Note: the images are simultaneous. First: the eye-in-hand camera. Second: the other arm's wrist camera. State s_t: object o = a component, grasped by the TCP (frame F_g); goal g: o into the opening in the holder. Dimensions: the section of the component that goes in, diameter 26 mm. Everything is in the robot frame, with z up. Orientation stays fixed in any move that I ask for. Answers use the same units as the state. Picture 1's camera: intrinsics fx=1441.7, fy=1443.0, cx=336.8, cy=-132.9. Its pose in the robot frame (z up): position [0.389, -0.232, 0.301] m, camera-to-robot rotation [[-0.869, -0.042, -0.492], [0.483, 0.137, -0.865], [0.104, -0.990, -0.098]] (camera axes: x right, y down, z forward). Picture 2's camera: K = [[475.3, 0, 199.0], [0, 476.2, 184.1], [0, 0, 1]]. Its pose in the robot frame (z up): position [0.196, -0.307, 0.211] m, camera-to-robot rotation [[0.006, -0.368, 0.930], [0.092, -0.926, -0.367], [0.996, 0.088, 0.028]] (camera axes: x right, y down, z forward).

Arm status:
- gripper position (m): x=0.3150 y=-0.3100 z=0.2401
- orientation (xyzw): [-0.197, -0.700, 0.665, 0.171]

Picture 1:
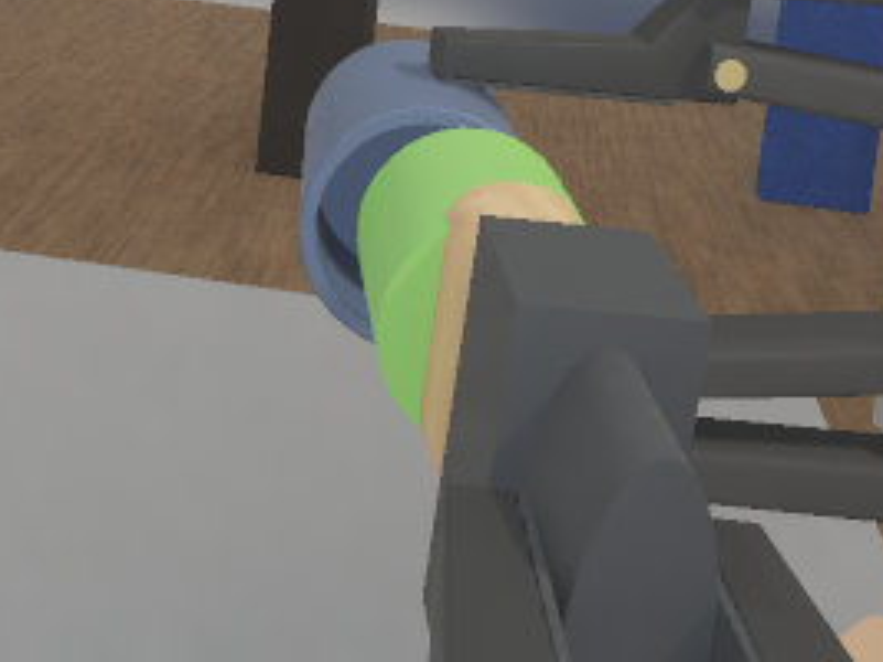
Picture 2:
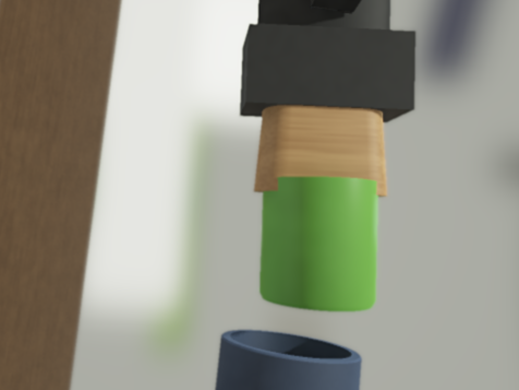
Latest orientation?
[-0.197, -0.700, 0.665, 0.171]
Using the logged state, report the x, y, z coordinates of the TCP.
x=0.3150 y=-0.3100 z=0.2401
